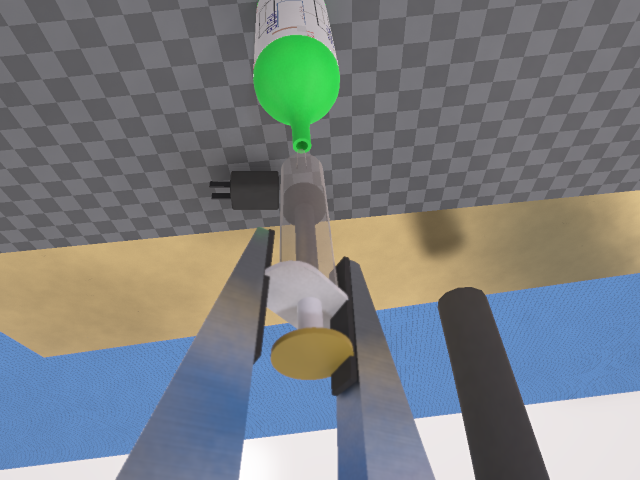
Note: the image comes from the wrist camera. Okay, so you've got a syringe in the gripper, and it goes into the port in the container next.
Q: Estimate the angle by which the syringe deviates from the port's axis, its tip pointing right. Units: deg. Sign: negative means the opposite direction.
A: +1
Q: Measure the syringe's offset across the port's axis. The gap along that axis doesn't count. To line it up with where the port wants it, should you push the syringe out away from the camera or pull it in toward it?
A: Push out
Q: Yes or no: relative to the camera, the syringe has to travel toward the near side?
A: No
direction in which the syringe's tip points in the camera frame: [-0.06, -0.66, 0.75]
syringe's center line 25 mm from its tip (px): x=303, y=189
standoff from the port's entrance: 7.6 mm
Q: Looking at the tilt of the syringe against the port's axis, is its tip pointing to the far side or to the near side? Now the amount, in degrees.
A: 9° to the far side
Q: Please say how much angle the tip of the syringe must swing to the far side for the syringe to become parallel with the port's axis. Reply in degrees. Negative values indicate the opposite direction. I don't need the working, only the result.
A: -9
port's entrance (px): x=302, y=145
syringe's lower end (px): x=301, y=152
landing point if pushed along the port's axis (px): x=300, y=140
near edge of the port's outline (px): x=301, y=141
